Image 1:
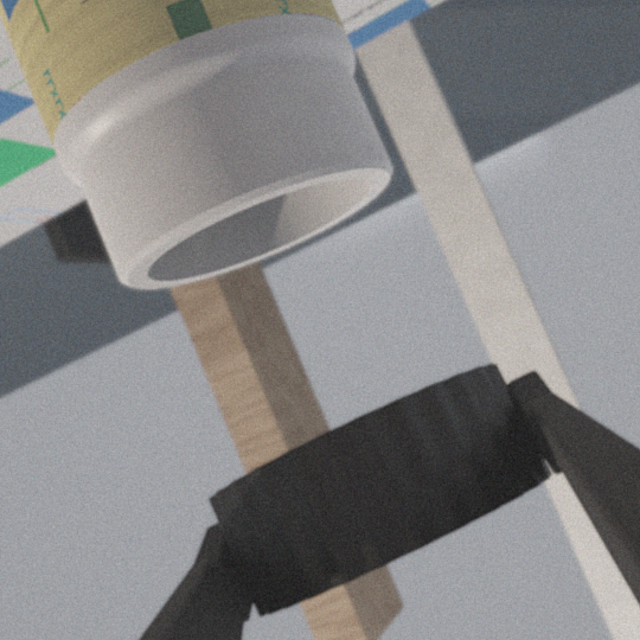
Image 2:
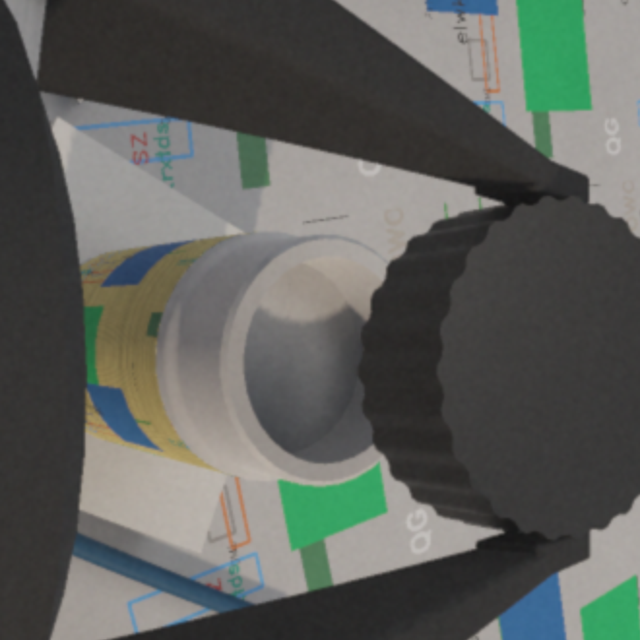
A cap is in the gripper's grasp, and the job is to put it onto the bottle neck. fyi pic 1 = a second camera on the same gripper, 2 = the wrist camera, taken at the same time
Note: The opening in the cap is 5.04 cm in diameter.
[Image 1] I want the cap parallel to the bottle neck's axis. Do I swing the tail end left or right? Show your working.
Leading end at (354, 432)
20 mm back along its center line: (404, 540)
If it were straight, that would be at (400, 541)
The difference has a component of 4.3 px right
At about 5.89 px/mm, that's 4.3 / 5.89 = 0.7 mm
Its tail end leans asin(0.7 / 20) = 2° that way, so its leading end points left
Final answer: Left
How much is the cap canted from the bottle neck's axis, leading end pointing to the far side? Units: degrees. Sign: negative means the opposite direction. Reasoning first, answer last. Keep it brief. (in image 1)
Leading end at (354, 432)
20 mm back along its center line: (404, 540)
If it were straight, that would be at (400, 541)
The difference has a component of 1.6 px to the near side
At about 0.85 px/mm, that's 1.6 / 0.85 = 1.9 mm
Its tail end leans asin(1.9 / 20) = 5° that way, so its leading end points to the far side
Final answer: +5
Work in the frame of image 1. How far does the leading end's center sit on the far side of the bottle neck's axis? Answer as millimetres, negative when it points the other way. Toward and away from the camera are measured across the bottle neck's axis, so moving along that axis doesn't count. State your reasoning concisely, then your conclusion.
Image 1: leading end at (354, 432), bottle neck at (261, 232)
Image 2: leading end at (491, 367), bottle neck at (331, 360)
Let g be the gap along the axis, d the offset away from image 1's camera, and s the offset to the right in image 1
s ≈ 1.3 mm
In image 1 it looks 37.8 mm out along the axis: 0.98 g + 0.2 d = 37.8
In image 2 it looks 27.4 mm out along the axis: 0.58 g + 0.81 d + 0.07 s = 27.4
Solving: g = 37.1 mm, d = 7.1 mm
Final answer: +7.1
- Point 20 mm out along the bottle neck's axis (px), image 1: (307, 341)
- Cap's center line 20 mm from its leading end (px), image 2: (573, 367)
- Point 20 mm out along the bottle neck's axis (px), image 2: (396, 365)
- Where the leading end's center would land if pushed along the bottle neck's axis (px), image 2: (360, 359)
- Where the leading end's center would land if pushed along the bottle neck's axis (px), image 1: (271, 236)
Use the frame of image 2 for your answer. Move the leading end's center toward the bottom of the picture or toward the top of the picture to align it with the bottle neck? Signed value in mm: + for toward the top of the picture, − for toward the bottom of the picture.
-0.7
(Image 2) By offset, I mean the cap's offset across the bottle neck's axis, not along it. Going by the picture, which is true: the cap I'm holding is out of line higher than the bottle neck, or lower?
higher
